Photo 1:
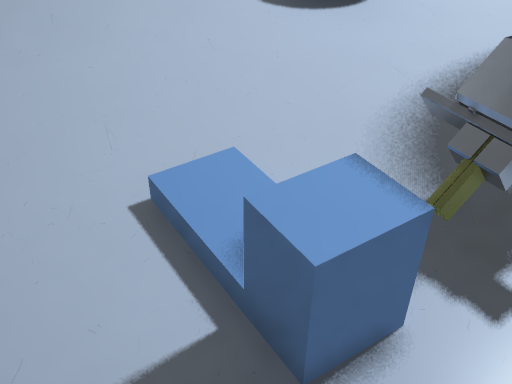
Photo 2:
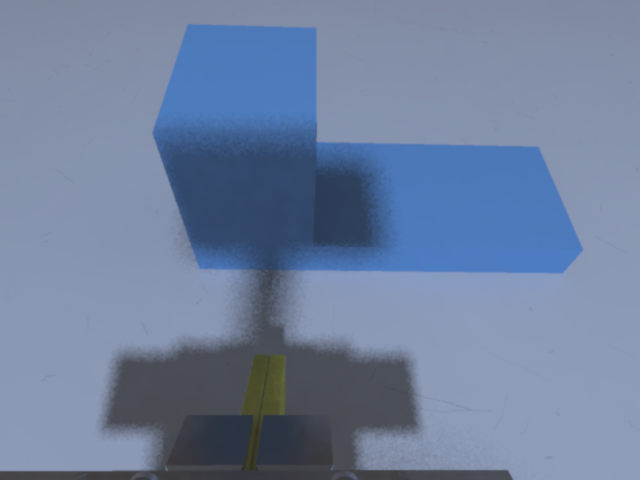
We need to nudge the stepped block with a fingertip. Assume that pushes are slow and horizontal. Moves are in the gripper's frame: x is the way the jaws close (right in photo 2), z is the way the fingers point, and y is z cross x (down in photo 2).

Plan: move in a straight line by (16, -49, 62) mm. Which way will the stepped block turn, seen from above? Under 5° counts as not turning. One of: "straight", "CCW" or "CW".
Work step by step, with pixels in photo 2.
The push goes from (270, 377) to (322, 177).
In photo 2, it goes mostly up.
The center of mass is at (322, 174). Projected to the push's height, it's at (322, 180).
The push's line passes through the center of mass.
Pushing up, through the center of mass, slides it with almost no turn.
Answer: straight

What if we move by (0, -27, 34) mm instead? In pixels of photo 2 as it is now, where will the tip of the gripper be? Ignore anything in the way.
(277, 252)
